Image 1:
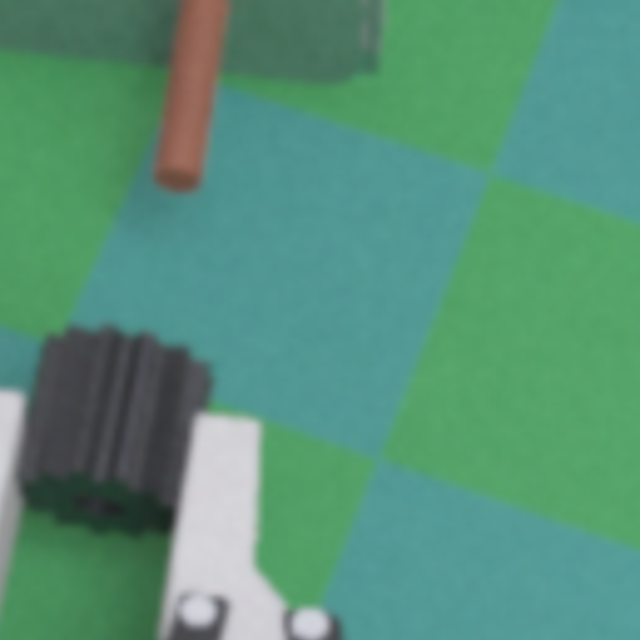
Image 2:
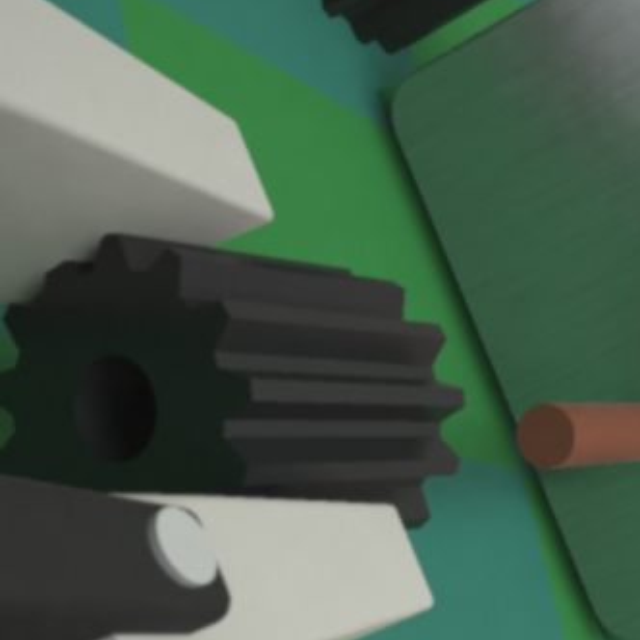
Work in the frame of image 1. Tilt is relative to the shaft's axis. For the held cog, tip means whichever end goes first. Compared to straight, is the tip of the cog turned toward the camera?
Yes
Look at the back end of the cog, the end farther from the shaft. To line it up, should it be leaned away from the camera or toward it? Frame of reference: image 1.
Toward it
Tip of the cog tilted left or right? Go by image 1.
Right
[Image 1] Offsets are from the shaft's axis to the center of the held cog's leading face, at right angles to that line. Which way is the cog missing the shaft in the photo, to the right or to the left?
It's missing it to the left.
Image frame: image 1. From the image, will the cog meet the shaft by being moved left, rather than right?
No
